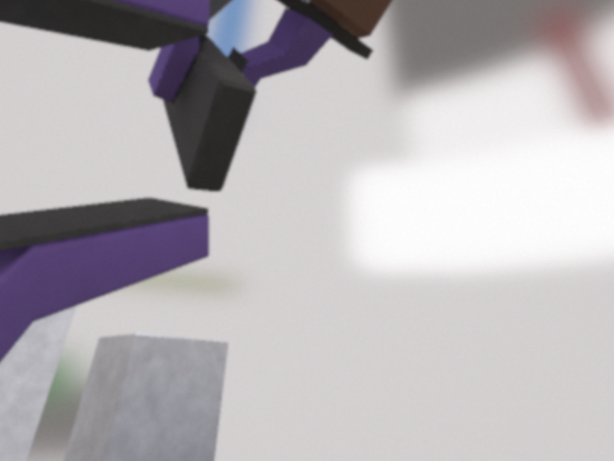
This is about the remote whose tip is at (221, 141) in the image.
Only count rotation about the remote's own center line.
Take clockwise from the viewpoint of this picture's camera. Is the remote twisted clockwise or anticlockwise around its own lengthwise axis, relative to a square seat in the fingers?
Anticlockwise

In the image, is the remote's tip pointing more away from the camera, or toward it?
Toward

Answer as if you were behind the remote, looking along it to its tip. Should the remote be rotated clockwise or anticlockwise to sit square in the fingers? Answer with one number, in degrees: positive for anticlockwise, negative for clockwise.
11
